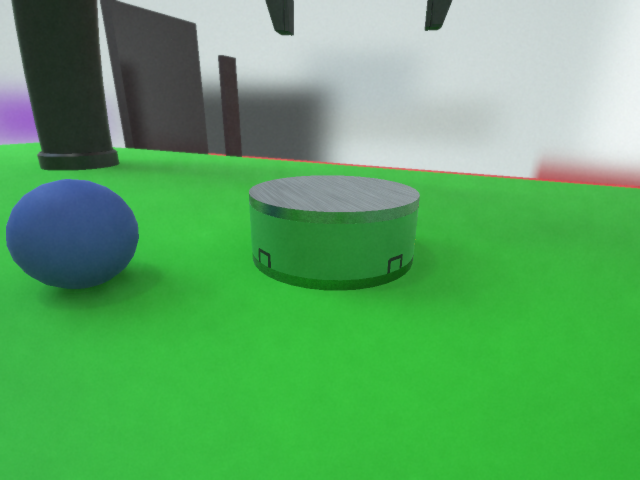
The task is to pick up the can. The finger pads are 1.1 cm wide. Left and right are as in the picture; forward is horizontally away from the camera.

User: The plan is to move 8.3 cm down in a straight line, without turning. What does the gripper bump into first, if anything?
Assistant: Nothing
